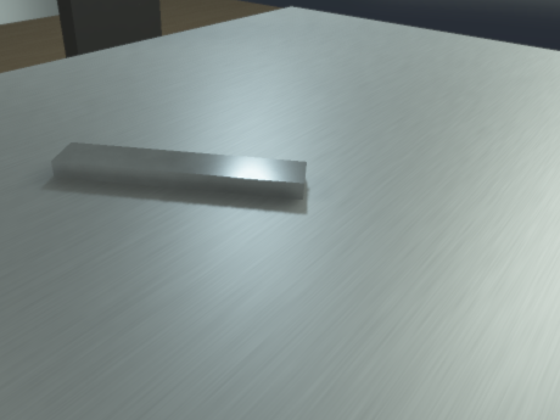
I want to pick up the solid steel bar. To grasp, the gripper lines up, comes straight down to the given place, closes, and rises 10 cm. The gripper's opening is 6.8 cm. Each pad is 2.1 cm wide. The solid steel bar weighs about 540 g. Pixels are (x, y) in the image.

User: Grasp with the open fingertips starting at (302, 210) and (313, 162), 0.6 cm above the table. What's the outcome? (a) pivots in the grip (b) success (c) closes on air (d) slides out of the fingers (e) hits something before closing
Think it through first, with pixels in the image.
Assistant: Way in: clear.
The fingers overlap it by 0.7 cm from their tips.
Width at the pads: 3.1 cm
Once gripped, the pads press on it head-on.
Weight: about 540 g
Center of mass: (180, 169), 8.5 cm horizontally from the middle of where it's gripped
That's more twist than the pads can resist.
Answer: a
